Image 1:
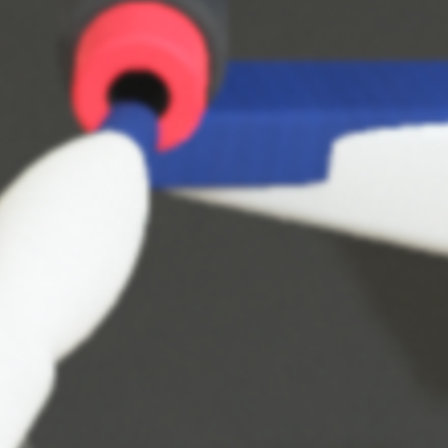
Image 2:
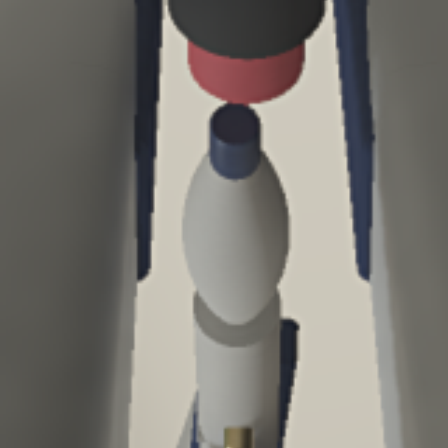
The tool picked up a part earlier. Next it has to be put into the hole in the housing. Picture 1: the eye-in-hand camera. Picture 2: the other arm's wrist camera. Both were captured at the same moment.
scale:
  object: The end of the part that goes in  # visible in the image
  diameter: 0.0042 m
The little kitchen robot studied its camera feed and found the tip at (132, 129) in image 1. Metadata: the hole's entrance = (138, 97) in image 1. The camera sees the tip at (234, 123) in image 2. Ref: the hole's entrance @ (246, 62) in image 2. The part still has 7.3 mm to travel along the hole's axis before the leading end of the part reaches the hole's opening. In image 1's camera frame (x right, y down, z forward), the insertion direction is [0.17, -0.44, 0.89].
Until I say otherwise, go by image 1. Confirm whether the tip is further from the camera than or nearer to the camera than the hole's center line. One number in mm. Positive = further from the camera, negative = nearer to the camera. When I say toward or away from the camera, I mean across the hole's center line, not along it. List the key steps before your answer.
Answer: Image 1: tip at (132, 129), hole at (138, 97)
Image 2: tip at (234, 123), hole at (246, 62)
Let g be the gap along the axis, d the offset away from image 1's camera, and s the offset to the right in image 1
s ≈ -0.2 mm
In image 1 it looks 2.2 mm out along the axis: 0.41 g + 0.91 d = 2.2
In image 2 it looks 4.7 mm out along the axis: 0.67 g + 0.01 d + 0.74 s = 4.7
Solving: g = 7.2 mm, d = -0.8 mm
So: -0.8

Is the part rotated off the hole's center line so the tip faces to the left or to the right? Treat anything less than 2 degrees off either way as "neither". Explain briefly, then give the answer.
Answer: Tip at (132, 129)
30 mm back along its center line: (5, 329)
If it were straight, that would be at (115, 342)
The difference has a component of 110.7 px to the left
At about 17.26 px/mm, that's 110.7 / 17.26 = 6.4 mm
Its tail end leans asin(6.4 / 30) = 12° that way, so its tip points to the right
So: Right

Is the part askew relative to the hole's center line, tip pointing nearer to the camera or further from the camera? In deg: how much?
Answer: 0 degrees
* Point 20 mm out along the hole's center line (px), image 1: (128, 225)
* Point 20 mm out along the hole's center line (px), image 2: (244, 228)
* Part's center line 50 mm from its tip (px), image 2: (237, 372)
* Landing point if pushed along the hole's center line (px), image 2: (235, 60)
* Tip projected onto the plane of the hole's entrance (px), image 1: (135, 85)

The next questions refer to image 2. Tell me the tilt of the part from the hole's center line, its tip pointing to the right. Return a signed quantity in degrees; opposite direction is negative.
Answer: 0
